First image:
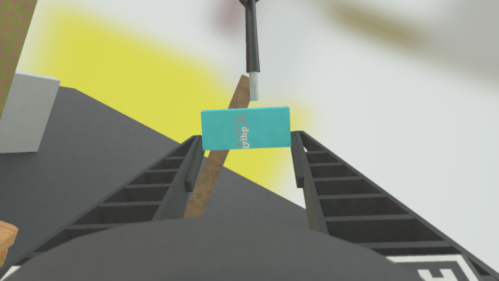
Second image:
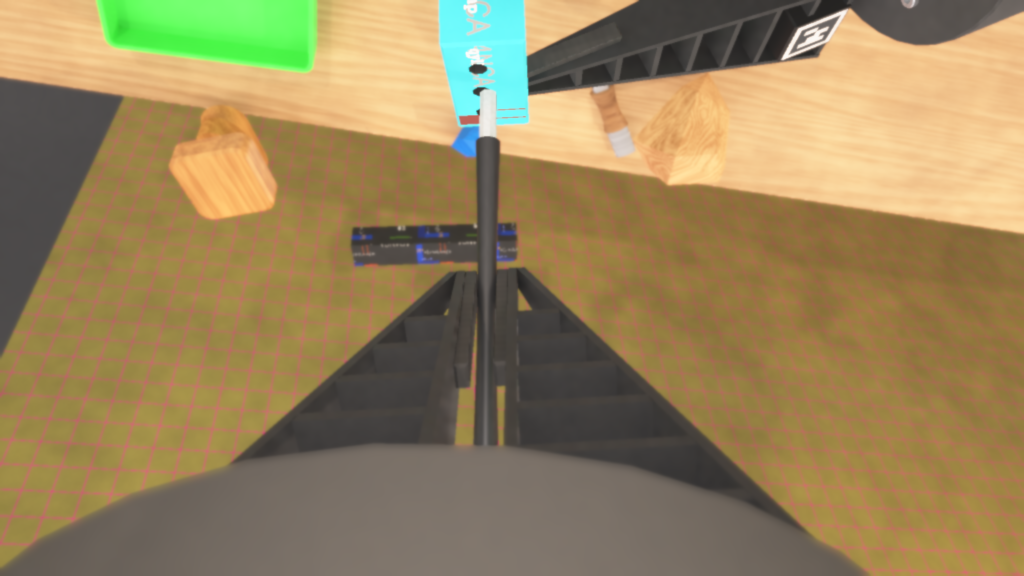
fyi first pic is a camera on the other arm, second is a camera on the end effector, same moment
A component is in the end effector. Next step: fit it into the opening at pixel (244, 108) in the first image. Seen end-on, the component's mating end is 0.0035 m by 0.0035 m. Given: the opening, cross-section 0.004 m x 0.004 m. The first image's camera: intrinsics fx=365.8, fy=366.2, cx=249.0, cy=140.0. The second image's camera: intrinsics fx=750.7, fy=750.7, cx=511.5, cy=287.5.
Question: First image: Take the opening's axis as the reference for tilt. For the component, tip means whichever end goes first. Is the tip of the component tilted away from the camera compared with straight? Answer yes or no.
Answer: no
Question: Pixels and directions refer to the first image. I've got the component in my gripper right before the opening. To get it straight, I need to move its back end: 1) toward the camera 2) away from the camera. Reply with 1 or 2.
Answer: 1
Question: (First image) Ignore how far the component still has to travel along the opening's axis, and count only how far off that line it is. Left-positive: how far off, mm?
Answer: -4.4 mm
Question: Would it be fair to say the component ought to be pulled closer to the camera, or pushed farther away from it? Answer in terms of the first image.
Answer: pushed
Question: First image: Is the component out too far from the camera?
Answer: No
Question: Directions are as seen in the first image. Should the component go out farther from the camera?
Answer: Yes
